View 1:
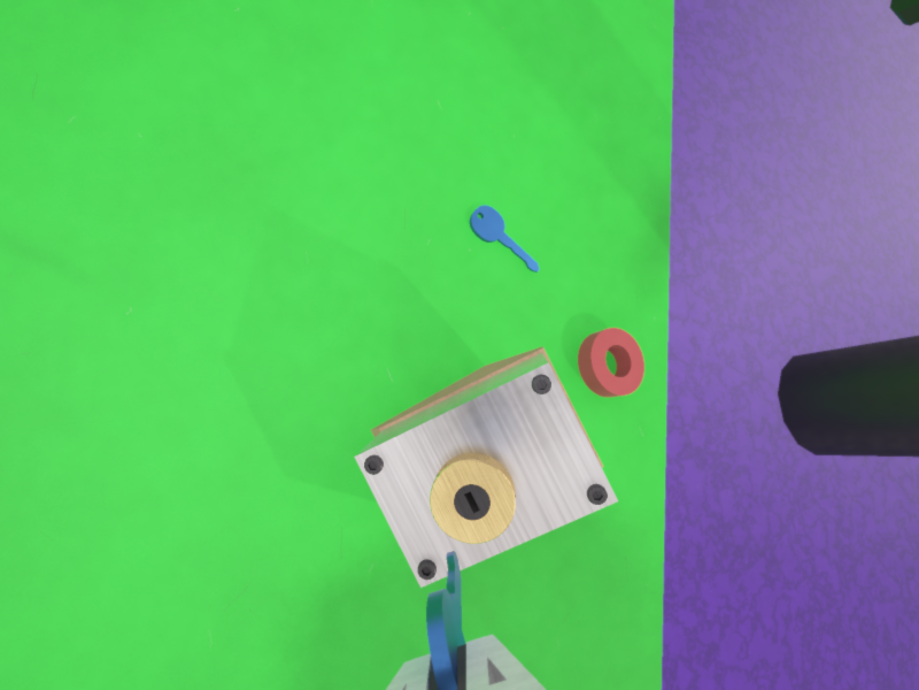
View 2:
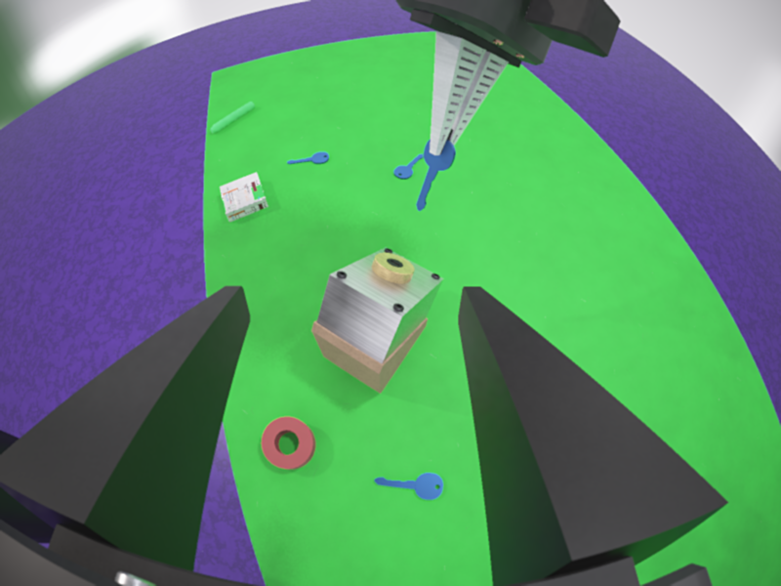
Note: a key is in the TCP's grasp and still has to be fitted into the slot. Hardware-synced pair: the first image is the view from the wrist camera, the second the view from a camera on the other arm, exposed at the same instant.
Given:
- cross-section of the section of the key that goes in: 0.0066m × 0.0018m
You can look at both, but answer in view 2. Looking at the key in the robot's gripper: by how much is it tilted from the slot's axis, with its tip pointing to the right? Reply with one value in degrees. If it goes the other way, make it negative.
1
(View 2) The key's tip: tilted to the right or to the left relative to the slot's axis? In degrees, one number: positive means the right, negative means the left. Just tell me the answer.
1
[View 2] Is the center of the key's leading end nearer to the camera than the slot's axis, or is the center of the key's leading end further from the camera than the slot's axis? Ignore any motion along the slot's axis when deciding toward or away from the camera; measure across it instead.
Nearer
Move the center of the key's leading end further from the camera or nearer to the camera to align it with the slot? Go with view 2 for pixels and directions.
Further
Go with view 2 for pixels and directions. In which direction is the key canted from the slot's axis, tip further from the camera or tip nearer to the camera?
Further
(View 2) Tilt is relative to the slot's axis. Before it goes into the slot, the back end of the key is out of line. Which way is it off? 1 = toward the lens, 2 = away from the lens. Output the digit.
1
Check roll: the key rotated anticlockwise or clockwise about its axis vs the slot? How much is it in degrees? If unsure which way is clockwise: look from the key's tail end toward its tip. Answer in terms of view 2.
Clockwise, 10 deg
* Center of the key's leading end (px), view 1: (453, 557)
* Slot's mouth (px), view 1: (472, 502)
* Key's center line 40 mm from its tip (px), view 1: (452, 656)
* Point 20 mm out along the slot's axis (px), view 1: (466, 528)
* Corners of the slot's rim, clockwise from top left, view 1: (463, 494), (470, 491), (480, 510), (473, 513)
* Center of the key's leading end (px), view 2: (419, 210)
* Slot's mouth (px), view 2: (395, 262)
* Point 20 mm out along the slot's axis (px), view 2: (404, 237)
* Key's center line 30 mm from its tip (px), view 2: (433, 169)
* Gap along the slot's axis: 41.8 mm
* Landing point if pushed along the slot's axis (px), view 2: (398, 264)
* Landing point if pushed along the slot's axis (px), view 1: (468, 494)
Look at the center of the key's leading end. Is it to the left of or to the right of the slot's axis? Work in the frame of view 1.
Left
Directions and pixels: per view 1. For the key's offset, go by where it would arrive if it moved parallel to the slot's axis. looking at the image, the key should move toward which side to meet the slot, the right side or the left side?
the right side
